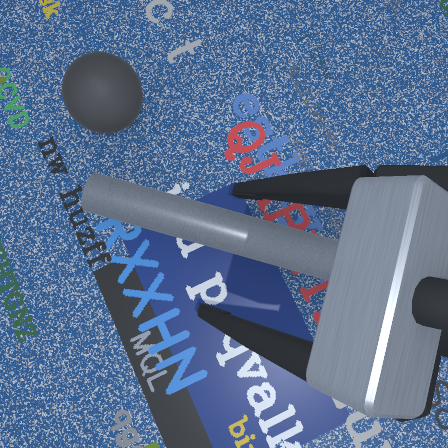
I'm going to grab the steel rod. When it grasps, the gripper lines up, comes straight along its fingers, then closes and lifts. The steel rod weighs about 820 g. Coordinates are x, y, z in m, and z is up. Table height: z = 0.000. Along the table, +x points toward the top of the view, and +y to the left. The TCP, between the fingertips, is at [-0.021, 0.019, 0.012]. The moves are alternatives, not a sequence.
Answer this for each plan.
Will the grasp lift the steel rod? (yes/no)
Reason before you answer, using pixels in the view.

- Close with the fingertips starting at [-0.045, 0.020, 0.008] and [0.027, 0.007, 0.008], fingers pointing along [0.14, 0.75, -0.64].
Open fingertips: [218, 286] and [237, 179]
Their height above the table: 0.008 m
Way in: clear.
The fingers overlap it by 0.034 m from their tips.
Width at the pads: 0.027 m
Once gripped, the pads press on it about 5° from head-on.
Weight: about 820 g
Center of mass: [227, 230]
The pads can hold that.
Answer: yes

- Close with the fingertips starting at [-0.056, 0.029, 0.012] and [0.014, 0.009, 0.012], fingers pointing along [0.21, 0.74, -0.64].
Open fingertips: [203, 303] and [234, 196]
Their height above the table: 0.012 m
Way in: clear.
The fingers overlap it by 0.027 m from their tips.
Width at the pads: 0.026 m
Once gripped, the pads press on it head-on.
Weight: about 820 g
Center of mass: [227, 230]
The pads can hold that.
Answer: yes

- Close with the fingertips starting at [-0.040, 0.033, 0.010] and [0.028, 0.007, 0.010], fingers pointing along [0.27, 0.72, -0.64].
Open fingertips: [198, 279] and [237, 177]
Their height above the table: 0.010 m
Way in: clear.
The fingers overlap it by 0.030 m from their tips.
Width at the pads: 0.027 m
Once gripped, the pads press on it about 5° from head-on.
Weight: about 820 g
Center of mass: [227, 230]
The pads can hold that.
Answer: yes

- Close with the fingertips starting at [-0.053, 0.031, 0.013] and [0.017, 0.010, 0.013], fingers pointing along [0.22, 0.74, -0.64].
Open fingertips: [201, 298] and [233, 191]
Their height above the table: 0.013 m
Way in: clear.
The fingers overlap it by 0.026 m from their tips.
Width at the pads: 0.026 m
Once gripped, the pads press on it head-on.
Weight: about 820 g
Center of mass: [227, 230]
The pads can hold that.
Answer: yes

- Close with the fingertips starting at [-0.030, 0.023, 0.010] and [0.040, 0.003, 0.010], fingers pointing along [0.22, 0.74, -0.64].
Open fingertips: [213, 263] and [243, 159]
Their height above the table: 0.010 m
Way in: clear.
The fingers overlap it by 0.031 m from their tips.
Width at the pads: 0.026 m
Once gripped, the pads press on it head-on.
Weight: about 820 g
Center of mass: [227, 230]
The pads can hold that.
Answer: yes
